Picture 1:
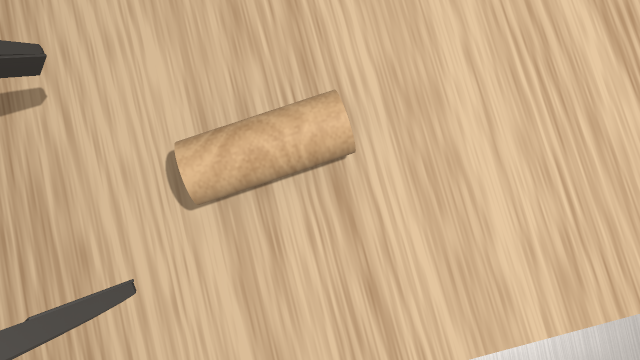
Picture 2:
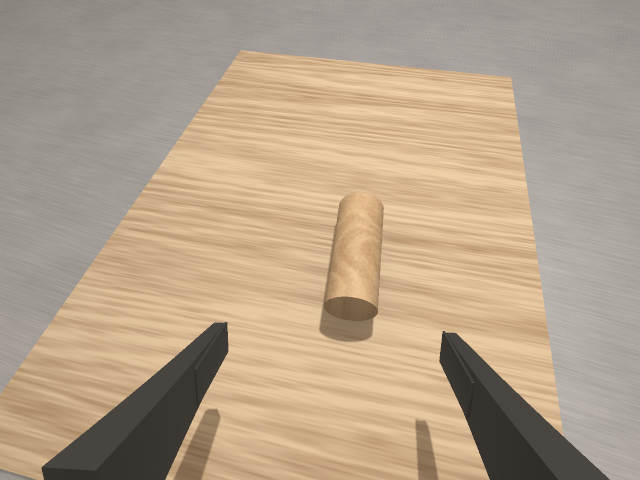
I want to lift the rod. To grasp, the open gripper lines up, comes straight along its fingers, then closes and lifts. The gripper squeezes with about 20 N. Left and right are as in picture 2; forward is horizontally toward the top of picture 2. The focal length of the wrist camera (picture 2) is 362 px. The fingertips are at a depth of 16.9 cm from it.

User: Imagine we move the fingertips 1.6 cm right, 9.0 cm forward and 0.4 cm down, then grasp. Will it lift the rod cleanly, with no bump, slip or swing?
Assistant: No

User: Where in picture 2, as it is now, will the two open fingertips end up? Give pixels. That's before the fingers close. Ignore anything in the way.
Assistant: [276, 199] and [437, 204]

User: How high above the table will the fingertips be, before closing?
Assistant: 4.6 cm

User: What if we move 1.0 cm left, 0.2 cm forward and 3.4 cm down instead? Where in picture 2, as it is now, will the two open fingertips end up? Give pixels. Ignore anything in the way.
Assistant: [224, 355] and [405, 364]

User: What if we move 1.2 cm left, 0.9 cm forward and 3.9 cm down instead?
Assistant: [224, 345] and [398, 353]

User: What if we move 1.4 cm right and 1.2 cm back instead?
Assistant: [255, 362] and [478, 373]

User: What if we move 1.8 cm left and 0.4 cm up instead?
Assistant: [187, 333] and [402, 343]

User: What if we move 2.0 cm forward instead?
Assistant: [233, 298] and [432, 306]

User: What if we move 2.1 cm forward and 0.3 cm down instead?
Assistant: [235, 299] and [431, 306]

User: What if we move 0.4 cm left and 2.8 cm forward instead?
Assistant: [228, 284] and [421, 292]

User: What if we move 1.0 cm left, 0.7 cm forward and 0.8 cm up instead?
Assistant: [204, 316] and [418, 325]
